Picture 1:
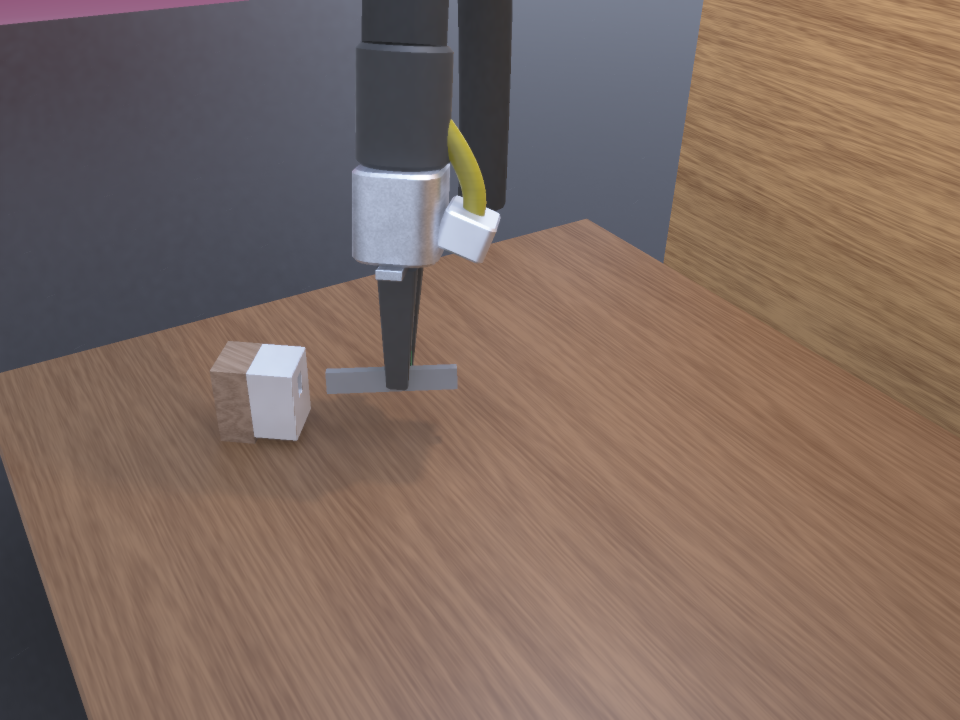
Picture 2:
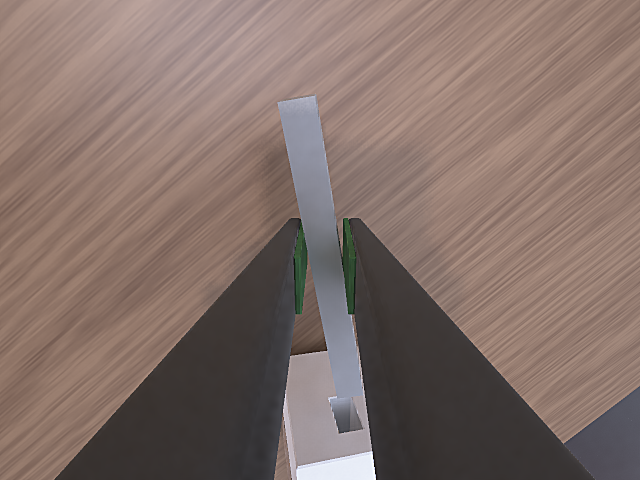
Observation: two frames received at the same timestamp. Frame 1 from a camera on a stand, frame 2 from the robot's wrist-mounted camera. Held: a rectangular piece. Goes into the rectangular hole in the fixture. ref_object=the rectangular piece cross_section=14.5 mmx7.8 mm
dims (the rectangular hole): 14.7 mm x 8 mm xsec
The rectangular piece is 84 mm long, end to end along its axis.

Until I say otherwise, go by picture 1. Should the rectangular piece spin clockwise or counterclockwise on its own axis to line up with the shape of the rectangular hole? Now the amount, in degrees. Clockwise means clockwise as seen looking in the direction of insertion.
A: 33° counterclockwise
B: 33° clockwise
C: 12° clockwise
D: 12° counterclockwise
D
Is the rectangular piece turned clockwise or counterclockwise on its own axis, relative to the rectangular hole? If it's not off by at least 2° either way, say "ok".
Clockwise
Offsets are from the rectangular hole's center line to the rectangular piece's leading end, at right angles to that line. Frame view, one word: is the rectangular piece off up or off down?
up
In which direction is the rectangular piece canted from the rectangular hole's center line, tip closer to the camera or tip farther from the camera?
Closer
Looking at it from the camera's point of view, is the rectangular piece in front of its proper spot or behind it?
front
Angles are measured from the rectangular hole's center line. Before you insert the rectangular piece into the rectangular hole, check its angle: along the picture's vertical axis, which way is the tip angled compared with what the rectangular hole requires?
Down
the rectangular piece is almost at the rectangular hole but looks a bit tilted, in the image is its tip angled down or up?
its tip is angled down.
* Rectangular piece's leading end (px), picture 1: [326, 381]
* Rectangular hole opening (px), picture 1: [299, 383]
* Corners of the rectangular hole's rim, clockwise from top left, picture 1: [300, 371], [302, 389], [299, 396], [297, 378]
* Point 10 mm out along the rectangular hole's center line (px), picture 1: [315, 385]
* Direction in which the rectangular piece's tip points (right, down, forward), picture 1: [-1.00, 0.04, -0.07]
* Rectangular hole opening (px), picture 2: [345, 412]
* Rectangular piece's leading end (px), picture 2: [348, 378]
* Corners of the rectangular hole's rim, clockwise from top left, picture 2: [329, 398], [350, 394], [363, 428], [339, 432]
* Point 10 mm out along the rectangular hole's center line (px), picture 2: [346, 389]
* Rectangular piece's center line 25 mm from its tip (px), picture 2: [337, 313]
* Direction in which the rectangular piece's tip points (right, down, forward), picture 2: [0.16, 0.91, 0.39]
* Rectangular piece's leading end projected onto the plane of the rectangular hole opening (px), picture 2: [347, 420]
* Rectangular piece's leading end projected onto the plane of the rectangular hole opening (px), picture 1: [299, 379]
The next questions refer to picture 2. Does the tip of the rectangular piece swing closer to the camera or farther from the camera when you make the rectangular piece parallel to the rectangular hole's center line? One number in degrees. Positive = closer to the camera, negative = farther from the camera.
4
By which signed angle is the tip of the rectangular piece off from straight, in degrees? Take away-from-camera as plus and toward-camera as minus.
+4°
